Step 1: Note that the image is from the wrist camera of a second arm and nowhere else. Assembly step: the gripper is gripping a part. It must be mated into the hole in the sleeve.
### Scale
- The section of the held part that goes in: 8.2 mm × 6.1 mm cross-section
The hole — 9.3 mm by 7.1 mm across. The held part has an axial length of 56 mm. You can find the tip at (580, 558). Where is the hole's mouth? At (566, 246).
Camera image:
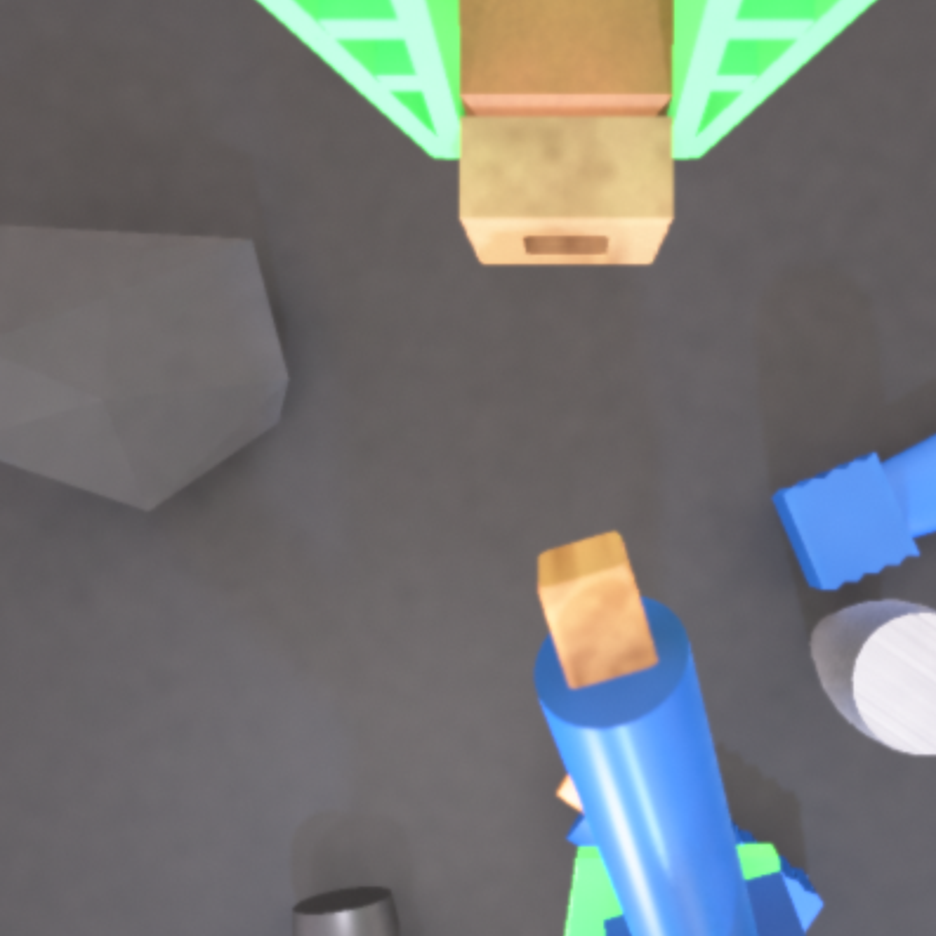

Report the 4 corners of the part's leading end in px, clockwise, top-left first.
(539, 553), (617, 530), (626, 564), (539, 589)
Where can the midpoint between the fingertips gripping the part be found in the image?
(695, 921)
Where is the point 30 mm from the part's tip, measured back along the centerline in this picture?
(695, 930)
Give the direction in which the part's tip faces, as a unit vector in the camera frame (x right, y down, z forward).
[-0.29, -0.93, -0.23]
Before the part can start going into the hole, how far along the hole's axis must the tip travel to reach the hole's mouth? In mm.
24 mm
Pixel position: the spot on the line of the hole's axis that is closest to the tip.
(566, 532)
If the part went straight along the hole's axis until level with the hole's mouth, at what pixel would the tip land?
(580, 188)
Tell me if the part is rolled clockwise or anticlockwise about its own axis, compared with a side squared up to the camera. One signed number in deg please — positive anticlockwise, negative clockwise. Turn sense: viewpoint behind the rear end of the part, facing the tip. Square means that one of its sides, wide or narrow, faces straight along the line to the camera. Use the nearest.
3
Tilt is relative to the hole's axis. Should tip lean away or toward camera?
away
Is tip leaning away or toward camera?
toward
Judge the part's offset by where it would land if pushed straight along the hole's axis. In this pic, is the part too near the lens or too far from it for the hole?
Too near
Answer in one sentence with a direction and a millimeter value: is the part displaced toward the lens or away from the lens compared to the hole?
It is displaced 20 mm toward the lens.
